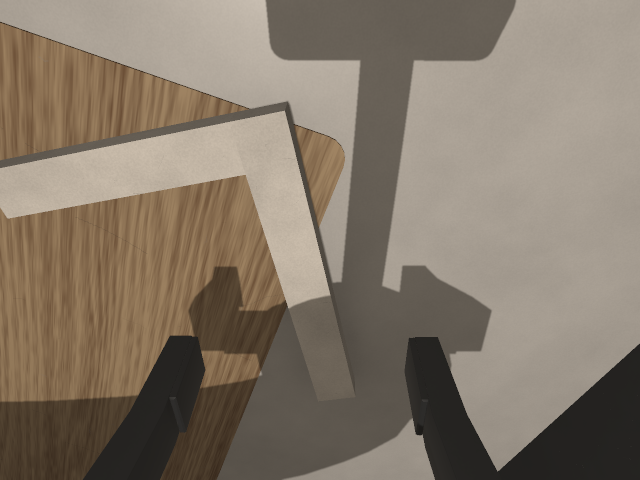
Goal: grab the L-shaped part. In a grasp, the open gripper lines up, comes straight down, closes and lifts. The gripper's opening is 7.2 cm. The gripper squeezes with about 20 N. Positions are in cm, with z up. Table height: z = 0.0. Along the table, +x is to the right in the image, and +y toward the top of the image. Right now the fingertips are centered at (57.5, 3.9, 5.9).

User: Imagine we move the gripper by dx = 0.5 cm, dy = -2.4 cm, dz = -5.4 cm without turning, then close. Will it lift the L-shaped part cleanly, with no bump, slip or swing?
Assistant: Yes

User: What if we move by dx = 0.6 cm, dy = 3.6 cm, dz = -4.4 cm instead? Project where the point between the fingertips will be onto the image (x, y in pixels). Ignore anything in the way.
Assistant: (321, 204)

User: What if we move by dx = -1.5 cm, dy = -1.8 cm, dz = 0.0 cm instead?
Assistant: (264, 385)

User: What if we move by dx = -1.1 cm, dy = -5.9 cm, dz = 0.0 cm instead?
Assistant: (280, 450)

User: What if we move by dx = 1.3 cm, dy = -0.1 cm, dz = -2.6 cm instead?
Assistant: (338, 308)

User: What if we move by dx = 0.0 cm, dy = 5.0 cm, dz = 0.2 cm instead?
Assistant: (299, 237)
